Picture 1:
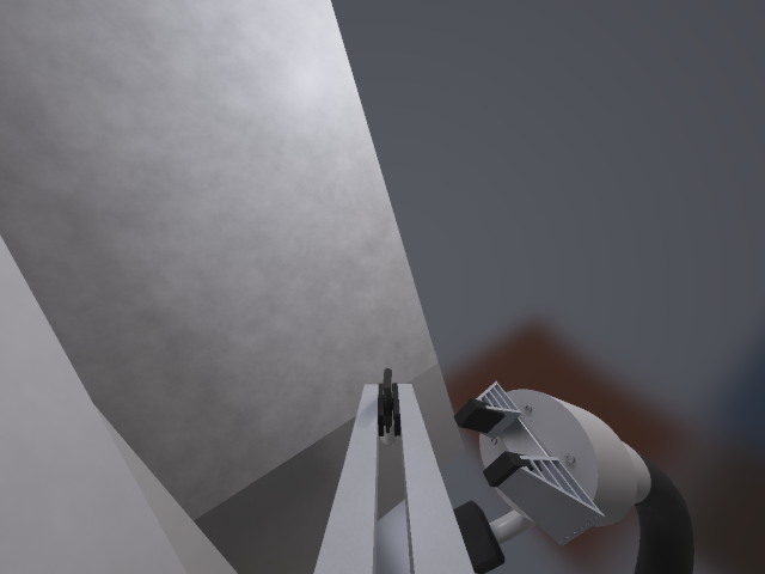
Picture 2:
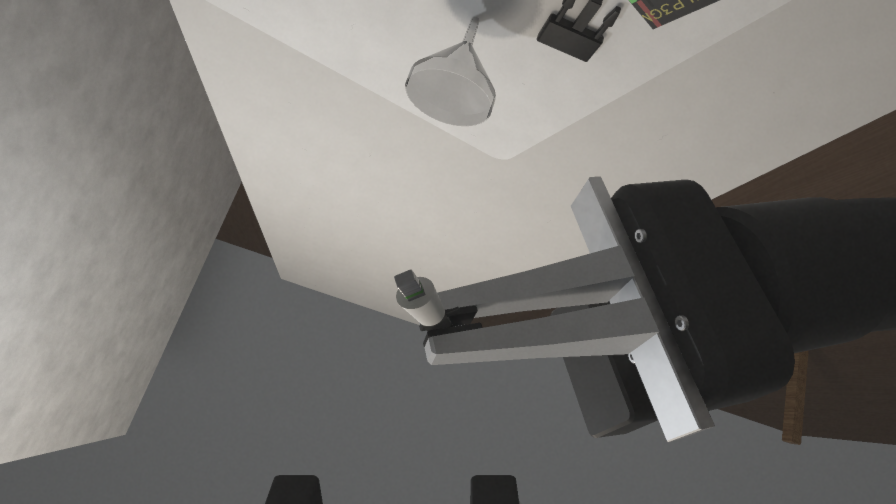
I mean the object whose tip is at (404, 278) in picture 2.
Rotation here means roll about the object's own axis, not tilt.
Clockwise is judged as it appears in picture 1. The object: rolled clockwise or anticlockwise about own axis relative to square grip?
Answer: Clockwise
